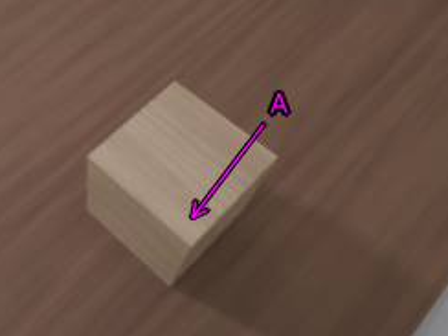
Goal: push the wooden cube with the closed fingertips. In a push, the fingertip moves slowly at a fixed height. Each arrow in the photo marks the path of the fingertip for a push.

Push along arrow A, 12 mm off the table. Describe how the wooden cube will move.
It slides, and turns clockwise by about 25° (seen from above).
